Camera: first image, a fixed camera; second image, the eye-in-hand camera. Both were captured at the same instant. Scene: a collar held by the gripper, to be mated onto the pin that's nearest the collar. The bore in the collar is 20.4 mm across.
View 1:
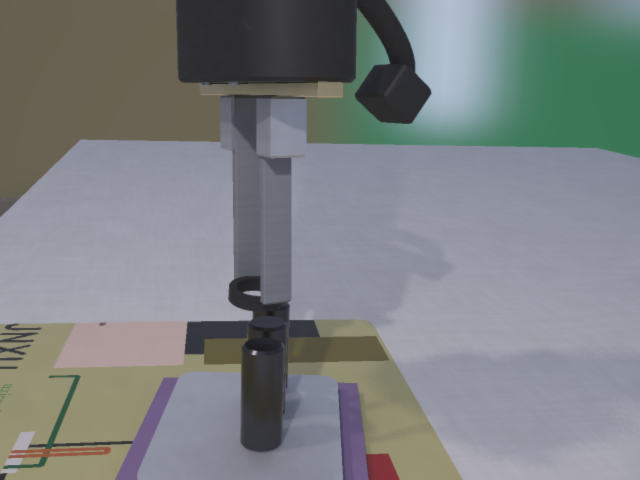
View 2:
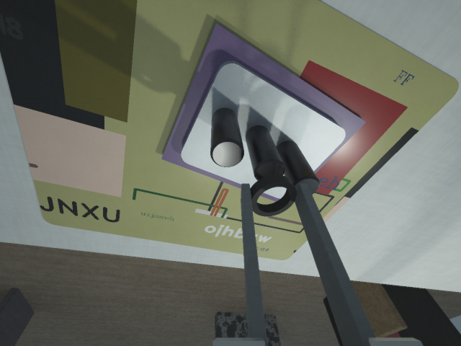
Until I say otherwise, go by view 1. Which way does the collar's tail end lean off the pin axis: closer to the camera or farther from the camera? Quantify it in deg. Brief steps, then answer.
Leading end at (256, 299)
10 mm back along its center line: (257, 280)
If it were straight, that would be at (256, 280)
The difference has a component of 0.7 px closer to the camera
At about 0.6 px/mm, that's 0.7 / 0.6 = 1.2 mm
Its tail end leans asin(1.2 / 10) = 7° that way, so its leading end points farther from the camera
So: 7° closer
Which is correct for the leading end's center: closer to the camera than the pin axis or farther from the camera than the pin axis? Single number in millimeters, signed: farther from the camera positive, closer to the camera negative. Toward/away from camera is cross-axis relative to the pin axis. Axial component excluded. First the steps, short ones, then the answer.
View 1: leading end at (256, 299), pin at (267, 321)
View 2: leading end at (270, 192), pin at (269, 172)
Let g be the gap along the axis, d the offset away from view 1's camera, and s the offset to the right in view 1
s ≈ -5.7 mm
In view 1 it looks 10.7 mm out along the axis: 0.94 g + 0.34 d = 10.7
In view 2 it looks 11.0 mm out along the axis: 0.65 g - 0.55 d - 0.53 s = 11.0
Solving: g = 11.7 mm, d = -0.7 mm
So: -0.7
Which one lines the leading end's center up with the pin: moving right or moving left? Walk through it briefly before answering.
Leading end at (256, 299), pin at (267, 321)
Gap along the axis ≈ 11.6 mm
Pushed straight on, it lands at (256, 322)
Its miss has a component of 11.5 px left
Scale that way ≈ 2.04 px/mm
Offset = 11.5 / 2.04 = 5.6 mm
So: right
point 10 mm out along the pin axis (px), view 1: (267, 302)
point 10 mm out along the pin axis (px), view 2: (273, 183)
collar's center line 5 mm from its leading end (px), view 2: (272, 198)
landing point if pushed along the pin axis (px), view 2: (266, 179)
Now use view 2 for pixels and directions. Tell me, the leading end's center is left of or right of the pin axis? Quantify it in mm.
3.4 mm left
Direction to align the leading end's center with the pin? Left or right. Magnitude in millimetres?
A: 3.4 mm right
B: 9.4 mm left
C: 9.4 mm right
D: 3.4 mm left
A
